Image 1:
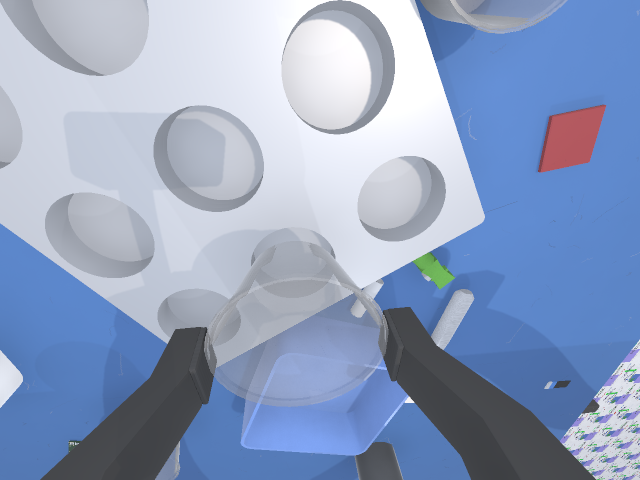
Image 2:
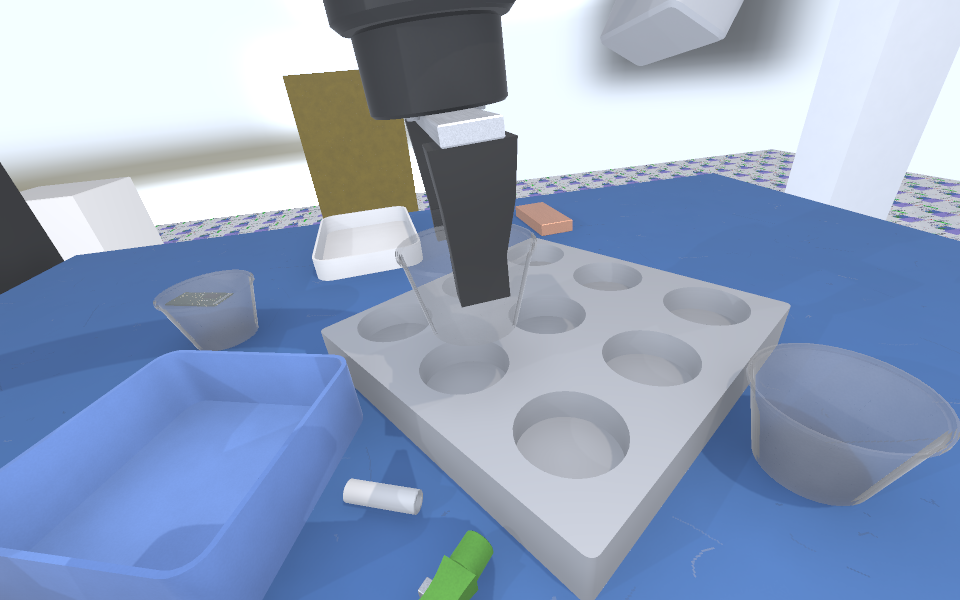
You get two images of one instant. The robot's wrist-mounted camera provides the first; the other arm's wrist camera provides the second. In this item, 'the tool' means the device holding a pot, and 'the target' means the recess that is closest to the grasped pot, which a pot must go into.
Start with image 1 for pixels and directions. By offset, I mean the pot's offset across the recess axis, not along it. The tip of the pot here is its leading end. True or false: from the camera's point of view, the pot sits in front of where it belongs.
True
